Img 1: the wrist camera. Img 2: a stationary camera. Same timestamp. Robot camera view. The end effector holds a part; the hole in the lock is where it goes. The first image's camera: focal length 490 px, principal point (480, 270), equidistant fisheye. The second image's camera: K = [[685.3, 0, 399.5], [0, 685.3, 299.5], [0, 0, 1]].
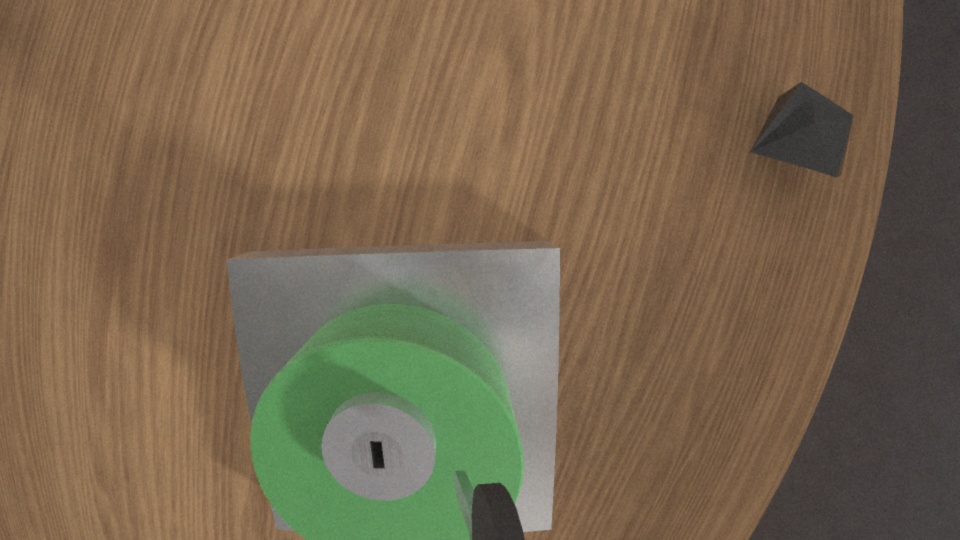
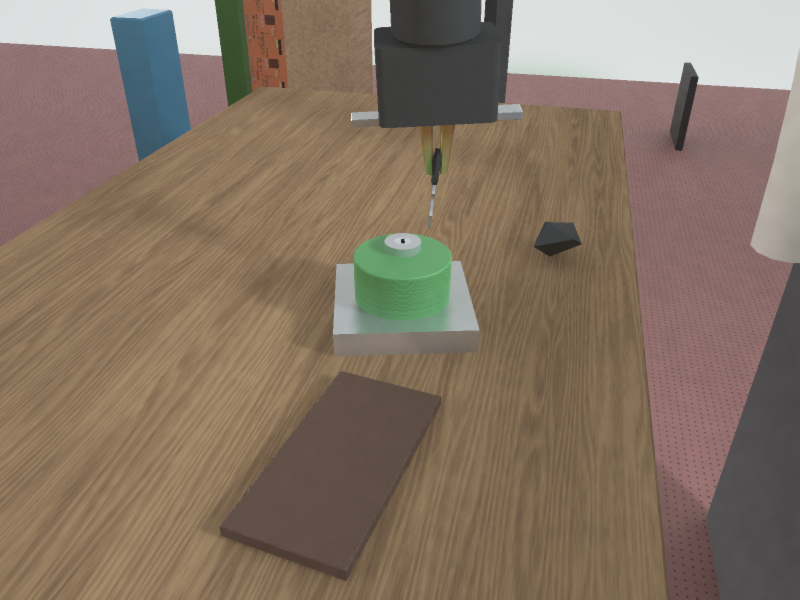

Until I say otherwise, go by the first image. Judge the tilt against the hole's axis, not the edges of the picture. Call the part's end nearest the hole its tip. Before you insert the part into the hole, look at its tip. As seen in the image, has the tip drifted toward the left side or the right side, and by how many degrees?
The left side, 3.6 degrees

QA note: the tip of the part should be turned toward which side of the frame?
Right

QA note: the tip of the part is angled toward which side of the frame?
Left

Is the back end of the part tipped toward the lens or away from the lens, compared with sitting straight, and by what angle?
Toward the lens, 17.1°

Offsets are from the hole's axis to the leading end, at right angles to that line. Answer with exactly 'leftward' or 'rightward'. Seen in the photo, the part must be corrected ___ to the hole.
leftward

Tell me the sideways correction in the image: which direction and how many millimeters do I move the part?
Left, 20.2 mm
